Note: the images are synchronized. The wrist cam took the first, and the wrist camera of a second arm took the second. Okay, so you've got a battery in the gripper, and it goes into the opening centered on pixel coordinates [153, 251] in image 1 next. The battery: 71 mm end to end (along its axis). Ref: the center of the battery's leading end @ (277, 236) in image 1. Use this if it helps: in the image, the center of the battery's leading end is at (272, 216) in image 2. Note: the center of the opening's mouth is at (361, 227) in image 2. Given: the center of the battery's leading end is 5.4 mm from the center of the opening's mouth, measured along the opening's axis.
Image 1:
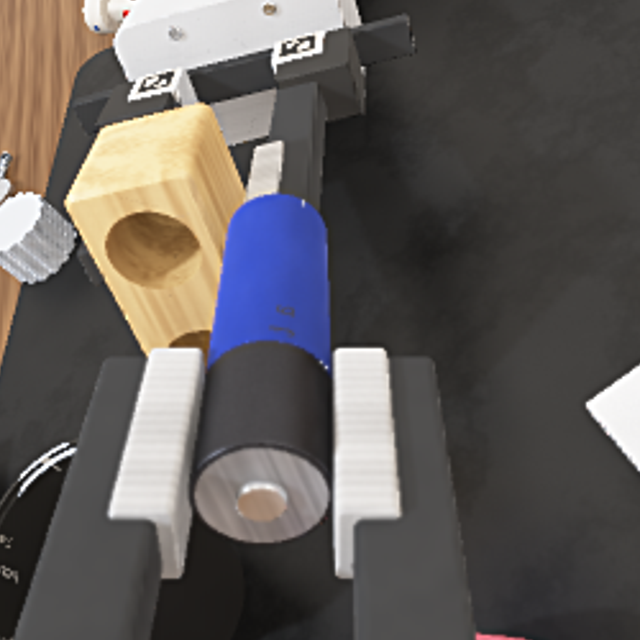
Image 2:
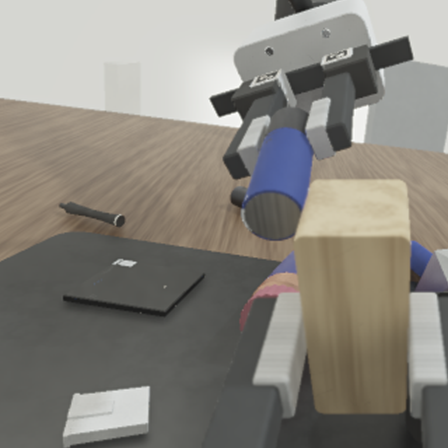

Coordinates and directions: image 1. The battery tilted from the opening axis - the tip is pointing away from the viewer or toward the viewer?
away

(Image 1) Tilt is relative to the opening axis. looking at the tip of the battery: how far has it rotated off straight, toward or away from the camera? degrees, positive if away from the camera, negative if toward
+4.7°

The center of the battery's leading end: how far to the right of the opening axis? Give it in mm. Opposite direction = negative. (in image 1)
+25

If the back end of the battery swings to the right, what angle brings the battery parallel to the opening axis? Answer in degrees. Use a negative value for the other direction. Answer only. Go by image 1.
-1.8

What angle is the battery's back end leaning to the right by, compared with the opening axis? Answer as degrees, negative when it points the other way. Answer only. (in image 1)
+1.8

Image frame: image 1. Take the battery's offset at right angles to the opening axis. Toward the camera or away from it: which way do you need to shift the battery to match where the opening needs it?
Away

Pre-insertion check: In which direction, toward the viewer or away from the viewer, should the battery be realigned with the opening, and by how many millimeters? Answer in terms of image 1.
Away from the viewer, 16 mm
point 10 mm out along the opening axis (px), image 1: (144, 279)
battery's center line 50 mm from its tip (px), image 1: (267, 399)
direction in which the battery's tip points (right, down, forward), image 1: [-0.02, -0.50, 0.87]
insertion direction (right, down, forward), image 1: [0.03, -0.56, 0.83]
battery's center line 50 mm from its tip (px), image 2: (288, 148)
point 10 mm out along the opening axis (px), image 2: (362, 211)
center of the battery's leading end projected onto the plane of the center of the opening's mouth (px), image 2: (269, 225)
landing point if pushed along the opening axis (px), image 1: (279, 221)
